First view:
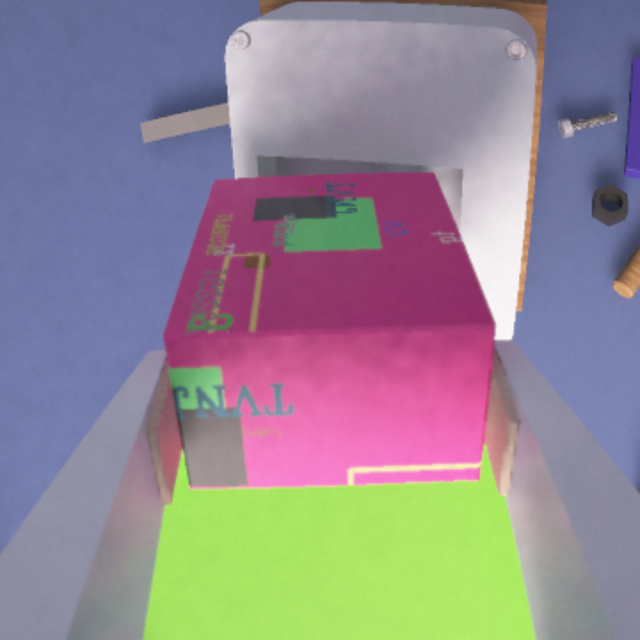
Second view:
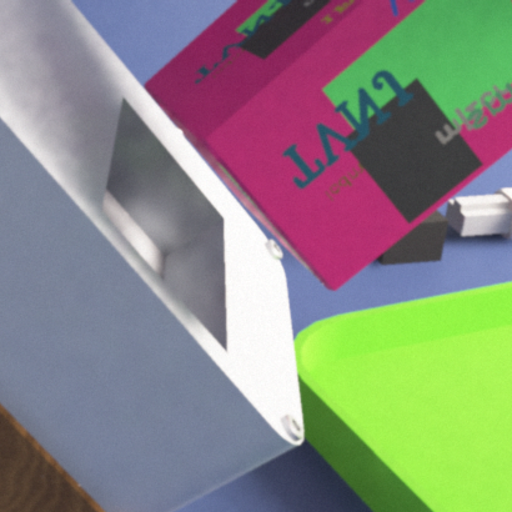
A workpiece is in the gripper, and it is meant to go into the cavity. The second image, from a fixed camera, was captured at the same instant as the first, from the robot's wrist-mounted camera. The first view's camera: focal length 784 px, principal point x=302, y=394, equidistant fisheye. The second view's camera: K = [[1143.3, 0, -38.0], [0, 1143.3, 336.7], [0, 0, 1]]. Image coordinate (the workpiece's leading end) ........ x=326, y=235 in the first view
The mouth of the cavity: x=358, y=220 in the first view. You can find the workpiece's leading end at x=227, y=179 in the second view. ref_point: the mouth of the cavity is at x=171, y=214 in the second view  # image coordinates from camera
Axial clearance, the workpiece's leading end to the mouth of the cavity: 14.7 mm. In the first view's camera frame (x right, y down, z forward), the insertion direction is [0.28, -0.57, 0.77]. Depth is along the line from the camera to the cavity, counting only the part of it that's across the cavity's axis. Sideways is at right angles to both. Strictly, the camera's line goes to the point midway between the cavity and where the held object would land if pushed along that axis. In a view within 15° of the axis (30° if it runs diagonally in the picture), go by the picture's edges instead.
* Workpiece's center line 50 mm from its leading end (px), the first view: x=329, y=323
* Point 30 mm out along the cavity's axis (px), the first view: x=332, y=265
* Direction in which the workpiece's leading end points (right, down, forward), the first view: [0.01, -0.57, 0.82]
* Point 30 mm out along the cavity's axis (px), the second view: x=296, y=127
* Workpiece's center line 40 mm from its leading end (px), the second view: x=395, y=35
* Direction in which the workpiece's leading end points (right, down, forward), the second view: [-0.73, 0.64, 0.23]
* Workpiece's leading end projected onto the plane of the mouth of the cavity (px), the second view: x=166, y=221
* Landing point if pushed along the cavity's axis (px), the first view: x=339, y=215

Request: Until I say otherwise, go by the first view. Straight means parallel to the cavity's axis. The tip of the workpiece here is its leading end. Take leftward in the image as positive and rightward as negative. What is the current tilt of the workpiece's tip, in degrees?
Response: 13°

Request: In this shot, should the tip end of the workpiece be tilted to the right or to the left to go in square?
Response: It should be tilted to the right.

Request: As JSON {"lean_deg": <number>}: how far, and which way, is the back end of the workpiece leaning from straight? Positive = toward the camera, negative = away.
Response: {"lean_deg": 9}
